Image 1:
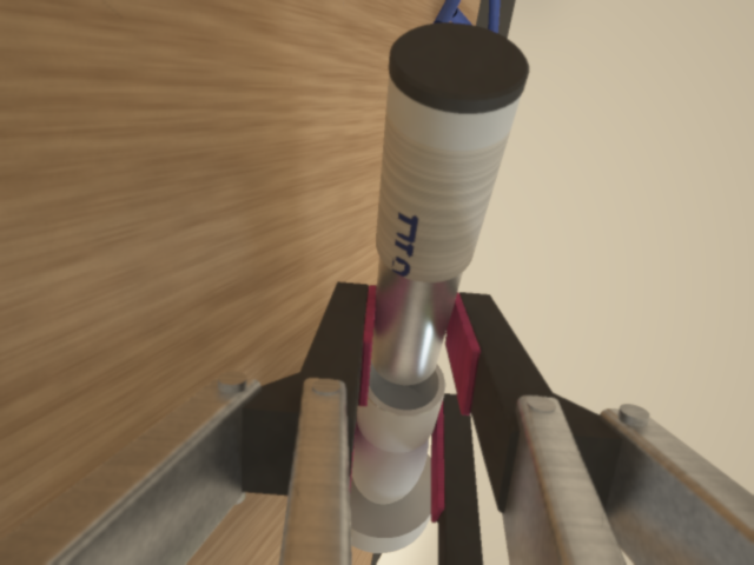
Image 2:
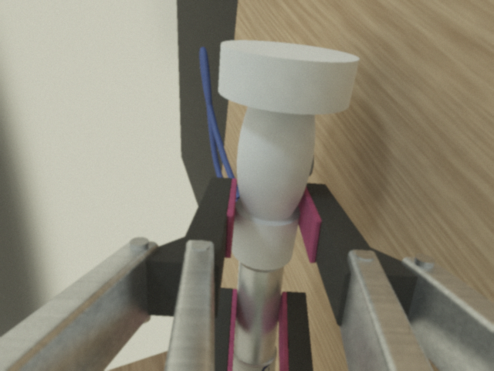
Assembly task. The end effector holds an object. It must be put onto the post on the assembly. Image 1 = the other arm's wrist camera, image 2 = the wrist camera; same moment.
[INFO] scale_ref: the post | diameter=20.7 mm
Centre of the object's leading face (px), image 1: (403, 379)
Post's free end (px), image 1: (404, 354)
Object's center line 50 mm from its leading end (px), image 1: (386, 457)
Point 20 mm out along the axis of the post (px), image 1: (398, 385)
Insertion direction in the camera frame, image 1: [0.06, -0.61, -0.79]
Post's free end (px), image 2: (261, 259)
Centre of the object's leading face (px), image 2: (261, 250)
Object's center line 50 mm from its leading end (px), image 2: (276, 141)
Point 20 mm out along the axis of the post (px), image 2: (265, 219)
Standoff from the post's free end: 7 mm
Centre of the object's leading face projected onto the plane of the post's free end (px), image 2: (260, 265)
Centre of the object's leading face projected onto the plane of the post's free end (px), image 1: (406, 367)
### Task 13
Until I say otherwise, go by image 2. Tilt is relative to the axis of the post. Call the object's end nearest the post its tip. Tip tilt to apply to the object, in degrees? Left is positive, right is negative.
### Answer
-2°
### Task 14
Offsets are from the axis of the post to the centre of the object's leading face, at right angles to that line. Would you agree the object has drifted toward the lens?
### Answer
Yes
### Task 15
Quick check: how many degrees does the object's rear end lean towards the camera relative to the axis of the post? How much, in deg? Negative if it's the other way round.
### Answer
8
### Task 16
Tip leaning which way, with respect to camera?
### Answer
Away from the camera.
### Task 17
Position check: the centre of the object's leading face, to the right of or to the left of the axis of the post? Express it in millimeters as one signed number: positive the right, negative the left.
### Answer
0
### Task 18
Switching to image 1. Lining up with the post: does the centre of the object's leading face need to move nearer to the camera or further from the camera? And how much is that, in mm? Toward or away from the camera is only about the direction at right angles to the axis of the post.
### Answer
Further, 4 mm
